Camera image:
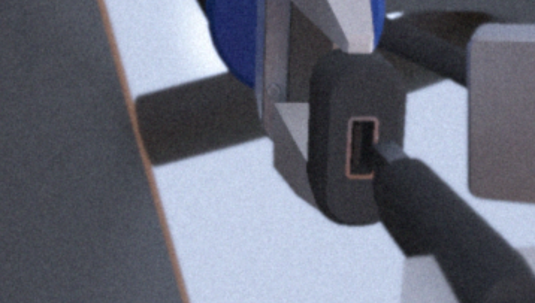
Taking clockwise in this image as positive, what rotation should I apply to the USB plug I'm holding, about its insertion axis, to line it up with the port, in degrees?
+5°

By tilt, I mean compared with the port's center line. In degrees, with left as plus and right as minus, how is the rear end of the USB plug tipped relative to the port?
-5°

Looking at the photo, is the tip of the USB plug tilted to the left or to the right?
To the left.

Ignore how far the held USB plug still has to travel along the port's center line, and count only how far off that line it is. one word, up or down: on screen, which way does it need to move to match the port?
down

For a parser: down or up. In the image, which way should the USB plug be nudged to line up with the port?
down

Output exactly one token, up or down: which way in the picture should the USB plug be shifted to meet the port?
down
